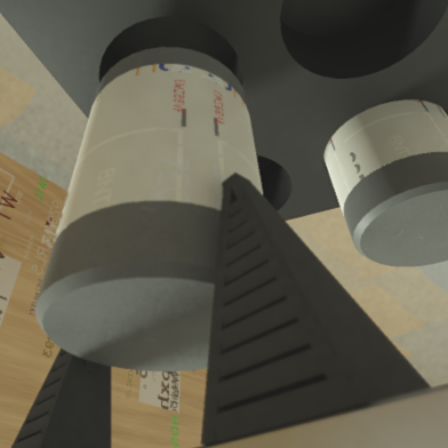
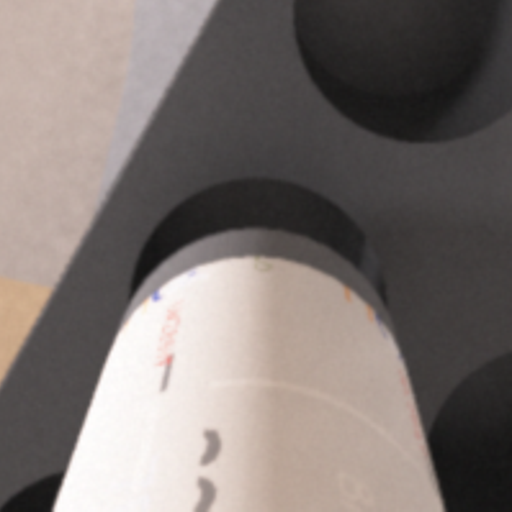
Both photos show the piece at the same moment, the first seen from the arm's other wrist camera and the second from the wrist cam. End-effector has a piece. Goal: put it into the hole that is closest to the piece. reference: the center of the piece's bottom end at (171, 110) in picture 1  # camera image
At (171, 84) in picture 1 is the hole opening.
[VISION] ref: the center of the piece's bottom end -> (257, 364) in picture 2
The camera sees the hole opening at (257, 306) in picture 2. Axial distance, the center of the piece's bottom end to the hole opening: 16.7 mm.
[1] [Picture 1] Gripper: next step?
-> It's lined up and straight, so guide it straight in.

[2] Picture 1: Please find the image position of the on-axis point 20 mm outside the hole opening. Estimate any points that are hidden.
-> (169, 116)

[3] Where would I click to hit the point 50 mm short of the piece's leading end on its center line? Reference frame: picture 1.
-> (165, 228)

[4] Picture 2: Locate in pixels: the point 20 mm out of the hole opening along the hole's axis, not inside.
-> (254, 374)

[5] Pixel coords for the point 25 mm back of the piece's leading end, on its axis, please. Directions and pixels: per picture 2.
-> (253, 482)

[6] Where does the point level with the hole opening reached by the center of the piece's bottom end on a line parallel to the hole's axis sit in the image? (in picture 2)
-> (259, 308)

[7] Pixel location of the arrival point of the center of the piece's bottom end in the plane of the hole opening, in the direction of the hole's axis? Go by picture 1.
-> (172, 83)
